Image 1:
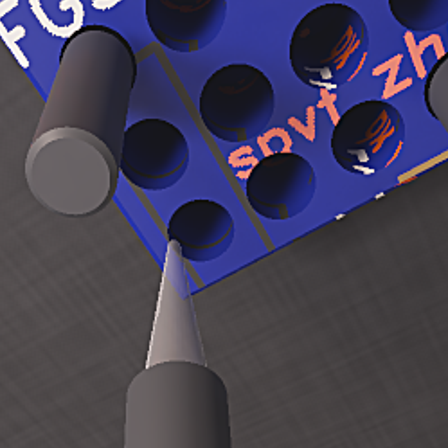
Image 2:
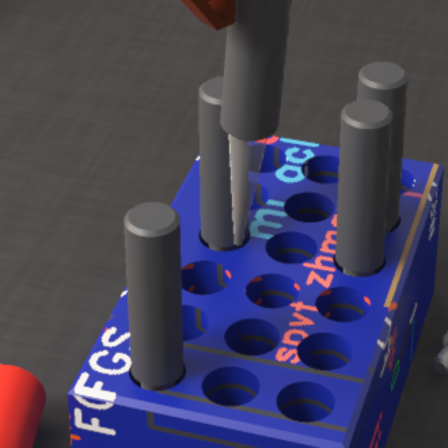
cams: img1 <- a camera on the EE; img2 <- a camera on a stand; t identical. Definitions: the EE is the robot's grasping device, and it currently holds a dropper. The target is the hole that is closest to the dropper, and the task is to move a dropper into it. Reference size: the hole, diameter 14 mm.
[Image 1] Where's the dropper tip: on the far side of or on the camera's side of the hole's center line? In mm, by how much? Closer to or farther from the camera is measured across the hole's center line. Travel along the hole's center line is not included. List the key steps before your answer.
Image 1: tip at (174, 245), hole at (153, 155)
Image 2: tip at (238, 242), hole at (230, 386)
Let g be the gap along the axis, d the offset away from image 1's camera, and s the offset to the right in image 1
s ≈ 4.2 mm
In image 1 it looks 12.6 mm out along the axis: 0.37 g + 0.93 d - 0.03 s = 12.6
In image 2 it looks 32.3 mm out along the axis: 0.73 g - 0.53 d + 0.43 s = 32.3
Solving: g = 40.1 mm, d = -2.3 mm
So: 2.3 mm to the camera's side

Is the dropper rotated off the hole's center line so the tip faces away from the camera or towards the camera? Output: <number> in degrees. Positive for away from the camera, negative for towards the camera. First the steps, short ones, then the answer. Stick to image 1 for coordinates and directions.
If it were straight, the dropper would be seen about 28° from end-on
It's seen about 33° from end-on
Its tail end leans 33 - 28 = 5° away from the camera, so its tip points towards the camera
So: -5
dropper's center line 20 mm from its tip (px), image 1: (175, 326)
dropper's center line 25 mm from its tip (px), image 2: (246, 156)
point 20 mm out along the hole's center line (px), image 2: (230, 322)
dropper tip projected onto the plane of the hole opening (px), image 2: (238, 373)
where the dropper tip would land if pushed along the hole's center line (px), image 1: (175, 144)

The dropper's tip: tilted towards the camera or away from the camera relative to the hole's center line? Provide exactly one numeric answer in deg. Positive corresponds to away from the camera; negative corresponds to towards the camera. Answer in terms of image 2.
3

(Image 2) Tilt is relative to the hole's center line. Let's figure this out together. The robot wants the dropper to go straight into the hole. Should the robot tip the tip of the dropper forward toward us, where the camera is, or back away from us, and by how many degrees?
Forward toward us, 3 degrees.
